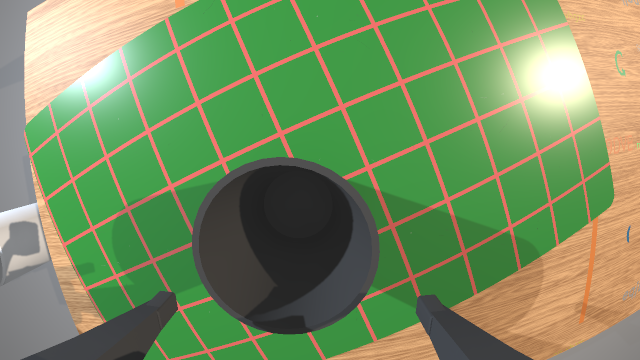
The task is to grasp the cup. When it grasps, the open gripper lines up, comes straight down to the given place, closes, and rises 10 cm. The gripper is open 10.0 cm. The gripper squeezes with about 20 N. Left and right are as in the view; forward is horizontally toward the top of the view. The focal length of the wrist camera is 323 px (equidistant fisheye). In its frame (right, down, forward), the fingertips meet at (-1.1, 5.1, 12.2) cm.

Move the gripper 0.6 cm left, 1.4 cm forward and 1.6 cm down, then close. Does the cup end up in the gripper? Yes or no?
No

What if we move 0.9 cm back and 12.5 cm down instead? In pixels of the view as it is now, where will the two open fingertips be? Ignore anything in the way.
(242, 236) and (369, 236)

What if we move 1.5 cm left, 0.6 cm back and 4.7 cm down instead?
(186, 270) and (364, 275)
